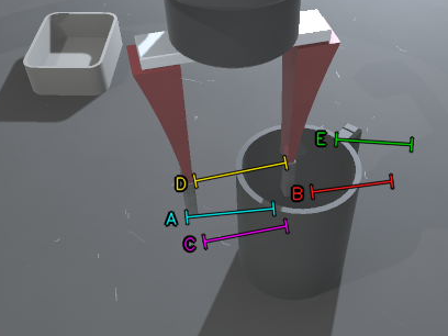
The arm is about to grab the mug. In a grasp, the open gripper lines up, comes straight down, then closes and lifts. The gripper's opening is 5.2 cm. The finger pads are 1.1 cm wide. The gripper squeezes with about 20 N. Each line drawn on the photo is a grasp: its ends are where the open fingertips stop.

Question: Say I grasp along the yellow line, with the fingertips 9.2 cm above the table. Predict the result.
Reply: The fingers miss it, and close on air.
